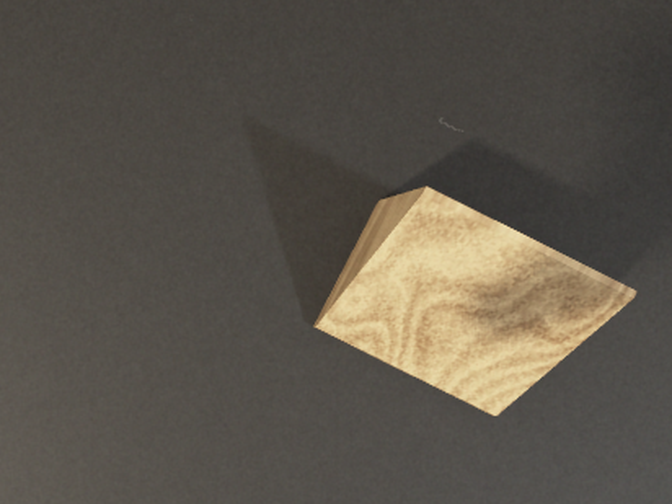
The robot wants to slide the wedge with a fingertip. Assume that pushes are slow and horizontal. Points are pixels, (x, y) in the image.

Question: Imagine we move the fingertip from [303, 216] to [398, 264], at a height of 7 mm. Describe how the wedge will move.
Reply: It slides along with almost no turn.
